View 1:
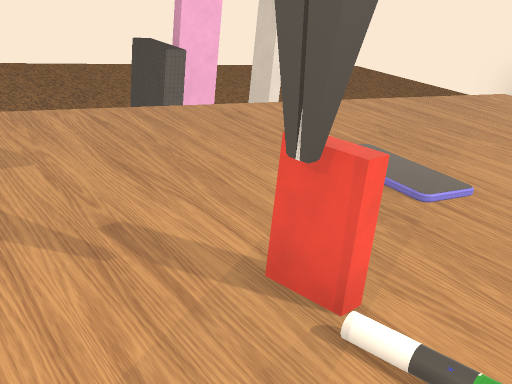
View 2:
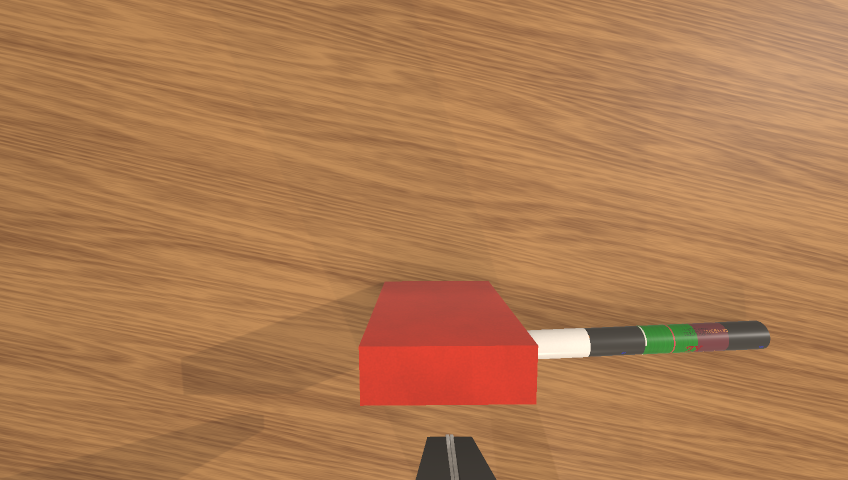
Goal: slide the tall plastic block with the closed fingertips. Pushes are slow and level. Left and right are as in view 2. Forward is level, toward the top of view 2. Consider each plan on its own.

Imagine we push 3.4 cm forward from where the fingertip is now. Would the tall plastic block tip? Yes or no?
Yes

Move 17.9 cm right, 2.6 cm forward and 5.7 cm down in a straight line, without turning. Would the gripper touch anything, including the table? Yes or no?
No

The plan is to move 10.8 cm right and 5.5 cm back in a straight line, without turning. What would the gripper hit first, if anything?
Nothing
